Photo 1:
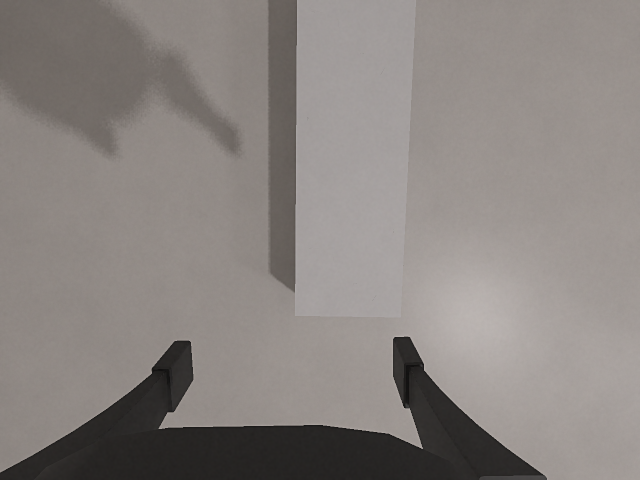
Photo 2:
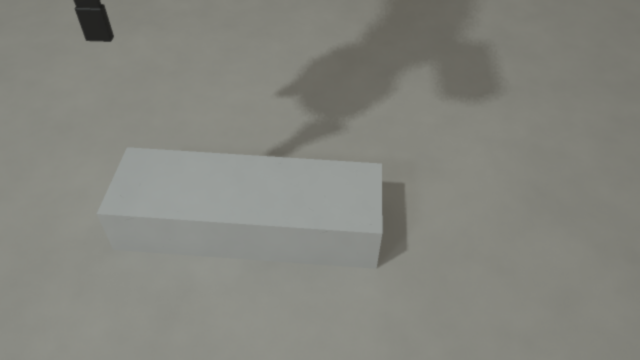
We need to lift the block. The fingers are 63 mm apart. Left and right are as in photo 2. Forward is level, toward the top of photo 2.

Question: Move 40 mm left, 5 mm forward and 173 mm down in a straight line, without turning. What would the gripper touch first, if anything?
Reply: The block
